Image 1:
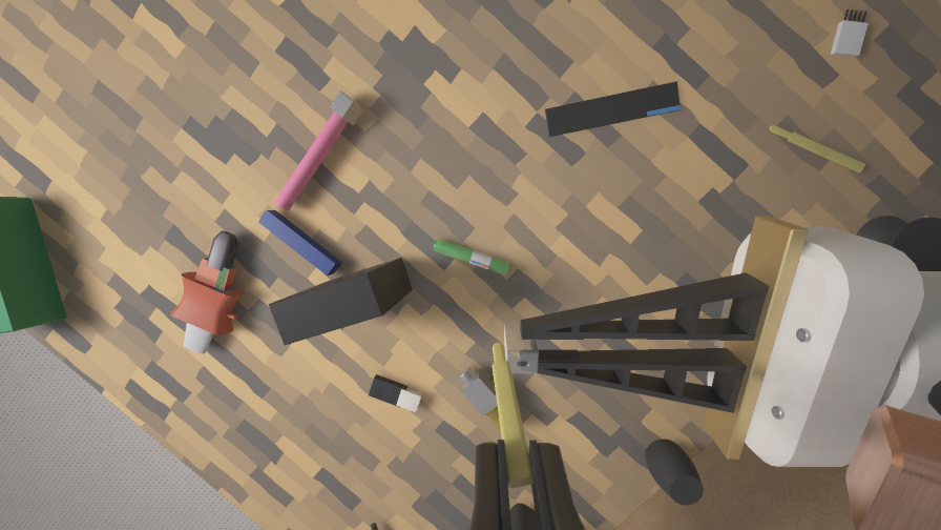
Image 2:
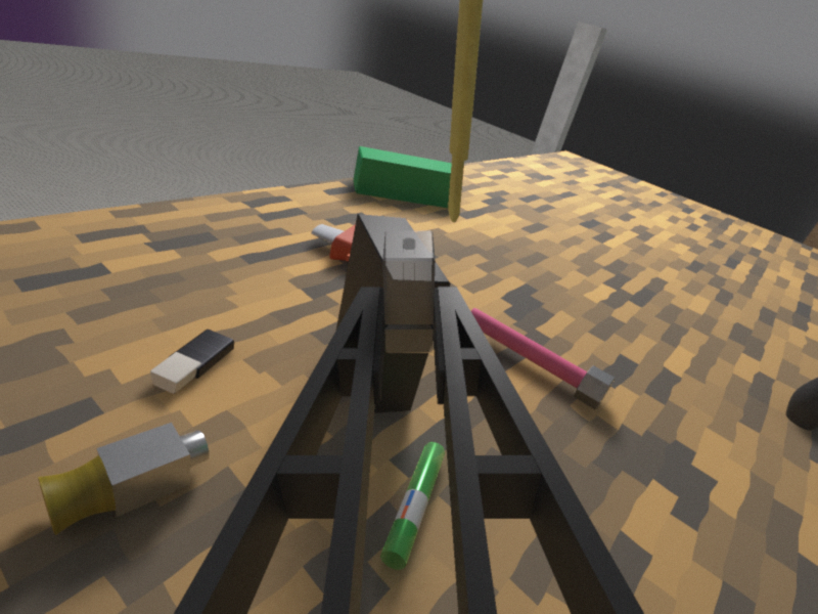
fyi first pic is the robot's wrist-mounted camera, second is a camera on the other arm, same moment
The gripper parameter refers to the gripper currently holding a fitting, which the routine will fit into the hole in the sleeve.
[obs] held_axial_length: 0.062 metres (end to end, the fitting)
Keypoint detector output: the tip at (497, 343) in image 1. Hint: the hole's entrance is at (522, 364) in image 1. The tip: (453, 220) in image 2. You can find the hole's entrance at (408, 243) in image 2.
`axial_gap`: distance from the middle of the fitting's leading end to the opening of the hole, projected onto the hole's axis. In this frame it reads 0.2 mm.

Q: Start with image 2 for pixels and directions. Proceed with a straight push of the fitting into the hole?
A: Not yet. Tilt the fitting's back end 3 deg away from the viewer, pivoting on its tip. Twist it 13 deg clockwise, as seen from its back end. Shift the fitting 8.8 mm to the left and 10.6 mm toward the viewer. Then slide it straight in.
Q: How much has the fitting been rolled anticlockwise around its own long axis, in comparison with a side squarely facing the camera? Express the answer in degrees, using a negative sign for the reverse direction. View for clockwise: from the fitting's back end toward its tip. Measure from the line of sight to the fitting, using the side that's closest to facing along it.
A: 20
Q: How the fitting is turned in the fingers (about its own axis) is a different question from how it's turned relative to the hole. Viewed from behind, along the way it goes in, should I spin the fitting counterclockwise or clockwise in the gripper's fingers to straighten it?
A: clockwise
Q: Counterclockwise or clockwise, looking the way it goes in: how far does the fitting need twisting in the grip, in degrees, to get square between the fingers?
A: clockwise, 13 degrees
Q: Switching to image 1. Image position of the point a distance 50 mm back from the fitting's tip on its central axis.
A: (514, 444)
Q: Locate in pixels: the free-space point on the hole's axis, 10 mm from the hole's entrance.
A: (525, 380)
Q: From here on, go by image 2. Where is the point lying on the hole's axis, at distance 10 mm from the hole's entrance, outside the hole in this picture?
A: (408, 195)
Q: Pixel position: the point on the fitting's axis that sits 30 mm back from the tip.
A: (465, 66)
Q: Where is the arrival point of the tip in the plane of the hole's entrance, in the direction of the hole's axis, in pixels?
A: (453, 221)
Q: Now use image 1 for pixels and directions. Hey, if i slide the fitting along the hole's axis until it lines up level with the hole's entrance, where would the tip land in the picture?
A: (497, 343)
